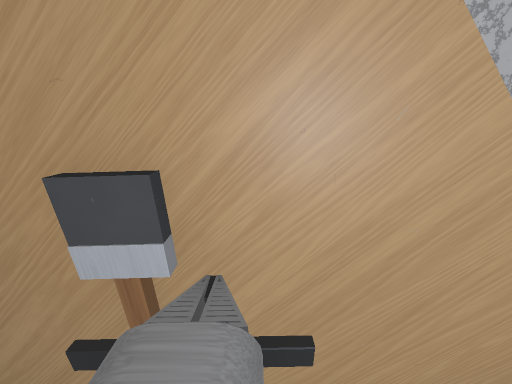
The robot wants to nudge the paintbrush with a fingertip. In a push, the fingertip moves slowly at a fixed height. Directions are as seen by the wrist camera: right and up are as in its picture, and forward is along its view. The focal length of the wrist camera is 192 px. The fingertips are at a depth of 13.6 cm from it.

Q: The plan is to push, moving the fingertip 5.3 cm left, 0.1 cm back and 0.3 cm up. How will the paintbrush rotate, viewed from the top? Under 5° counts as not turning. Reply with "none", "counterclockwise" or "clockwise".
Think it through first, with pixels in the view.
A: The push goes from [214, 277] to [137, 273].
In the view, it goes mostly left.
The center of mass is at [130, 269].
The push's line passes through the center of mass.
Pushing left, through the center of mass, slides it with almost no turn.
Answer: none
